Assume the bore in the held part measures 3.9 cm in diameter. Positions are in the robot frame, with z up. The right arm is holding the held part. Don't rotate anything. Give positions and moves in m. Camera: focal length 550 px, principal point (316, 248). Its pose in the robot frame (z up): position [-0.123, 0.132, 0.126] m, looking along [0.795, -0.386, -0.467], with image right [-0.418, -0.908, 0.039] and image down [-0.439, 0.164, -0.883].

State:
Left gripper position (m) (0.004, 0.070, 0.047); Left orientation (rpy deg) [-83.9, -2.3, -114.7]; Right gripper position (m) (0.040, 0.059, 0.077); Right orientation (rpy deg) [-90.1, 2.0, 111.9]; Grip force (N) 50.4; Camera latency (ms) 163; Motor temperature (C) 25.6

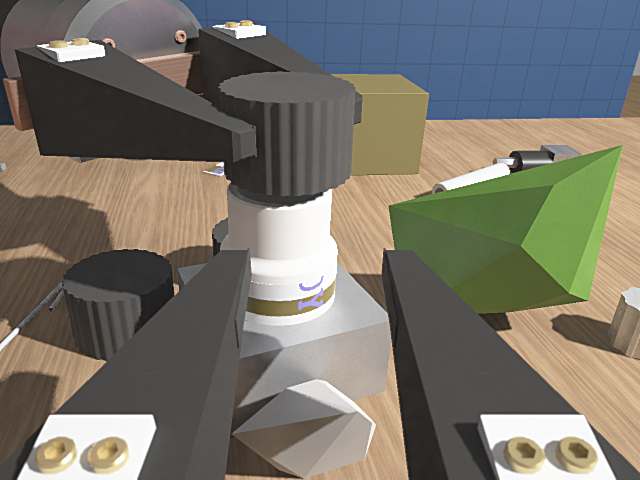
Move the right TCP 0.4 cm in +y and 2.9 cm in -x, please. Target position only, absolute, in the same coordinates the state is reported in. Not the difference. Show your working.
Now at (0.040, 0.059, 0.077)
Move by (-0.029, 0.004, 0.000)
x: 0.040 - 0.029 = 0.011
y: 0.059 + 0.004 = 0.063
z: 0.077 + 0.000 = 0.077
So: (0.011, 0.063, 0.077)
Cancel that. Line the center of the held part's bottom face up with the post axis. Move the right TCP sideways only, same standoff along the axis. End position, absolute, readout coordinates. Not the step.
(0.041, 0.062, 0.077)
